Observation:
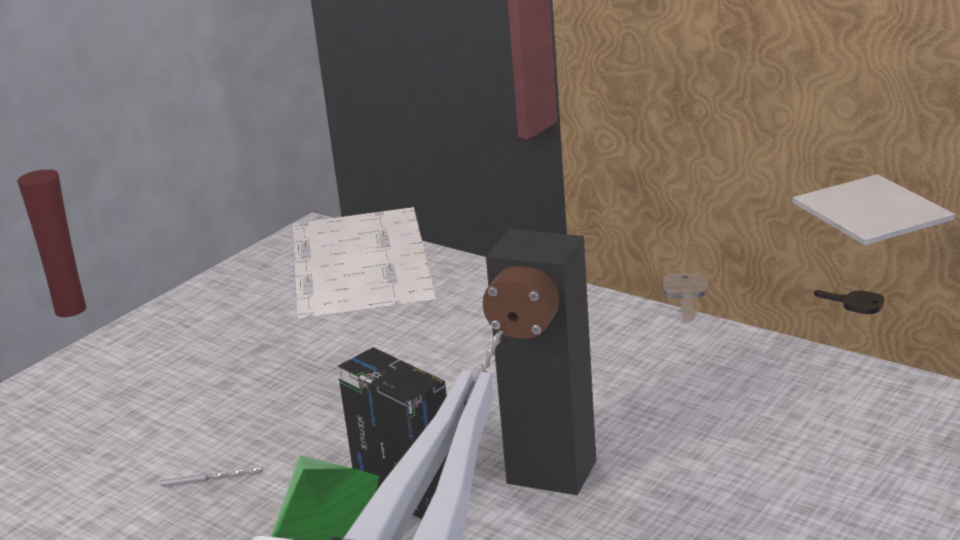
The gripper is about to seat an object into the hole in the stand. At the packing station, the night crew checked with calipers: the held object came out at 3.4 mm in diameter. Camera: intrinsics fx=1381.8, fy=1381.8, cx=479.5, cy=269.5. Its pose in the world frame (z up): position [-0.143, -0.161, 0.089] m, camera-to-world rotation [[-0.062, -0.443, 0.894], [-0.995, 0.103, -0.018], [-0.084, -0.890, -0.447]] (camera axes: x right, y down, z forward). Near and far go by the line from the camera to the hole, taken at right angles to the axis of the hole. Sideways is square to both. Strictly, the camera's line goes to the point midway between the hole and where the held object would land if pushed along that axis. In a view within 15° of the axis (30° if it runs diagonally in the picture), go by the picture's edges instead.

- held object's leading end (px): (500, 333)
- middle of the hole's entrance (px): (512, 317)
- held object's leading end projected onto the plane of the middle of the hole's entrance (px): (516, 310)
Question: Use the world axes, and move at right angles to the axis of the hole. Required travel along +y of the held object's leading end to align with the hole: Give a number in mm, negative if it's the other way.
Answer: 2
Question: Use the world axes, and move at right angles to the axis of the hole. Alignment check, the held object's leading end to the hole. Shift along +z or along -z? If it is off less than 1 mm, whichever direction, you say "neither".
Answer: -z
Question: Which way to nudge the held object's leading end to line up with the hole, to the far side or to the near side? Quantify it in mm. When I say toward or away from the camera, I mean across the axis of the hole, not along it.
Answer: far side, 4 mm
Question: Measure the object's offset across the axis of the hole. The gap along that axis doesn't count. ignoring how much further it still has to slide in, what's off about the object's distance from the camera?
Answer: it's too close
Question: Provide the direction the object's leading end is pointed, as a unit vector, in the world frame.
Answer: [0.94, -0.33, 0.06]
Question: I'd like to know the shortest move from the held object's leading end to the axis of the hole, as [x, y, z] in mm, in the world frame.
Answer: [0.9, 1.9, -3.5]
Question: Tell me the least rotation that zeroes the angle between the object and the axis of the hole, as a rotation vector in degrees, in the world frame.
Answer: [2, 3, -6]
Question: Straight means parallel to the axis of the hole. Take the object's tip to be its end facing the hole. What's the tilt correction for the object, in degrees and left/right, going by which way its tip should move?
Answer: 7° right
